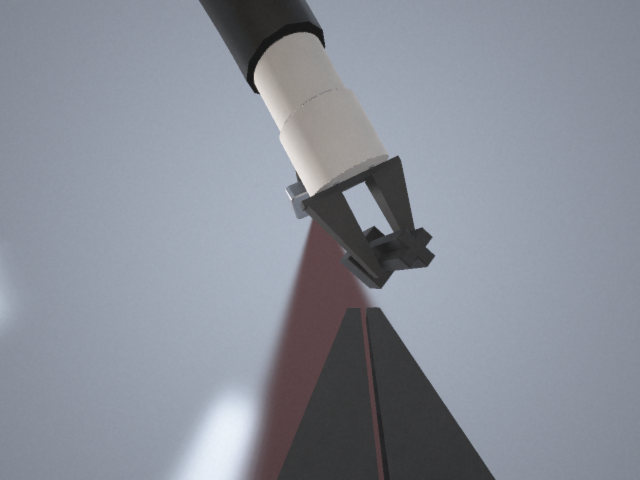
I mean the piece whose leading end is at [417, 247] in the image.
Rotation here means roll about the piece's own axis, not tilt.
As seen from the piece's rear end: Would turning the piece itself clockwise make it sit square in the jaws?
no

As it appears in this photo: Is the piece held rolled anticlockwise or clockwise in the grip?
anticlockwise

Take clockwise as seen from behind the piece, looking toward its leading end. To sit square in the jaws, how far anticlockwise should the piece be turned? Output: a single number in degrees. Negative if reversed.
21

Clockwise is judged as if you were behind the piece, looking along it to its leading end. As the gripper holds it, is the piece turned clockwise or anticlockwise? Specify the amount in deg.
21° clockwise
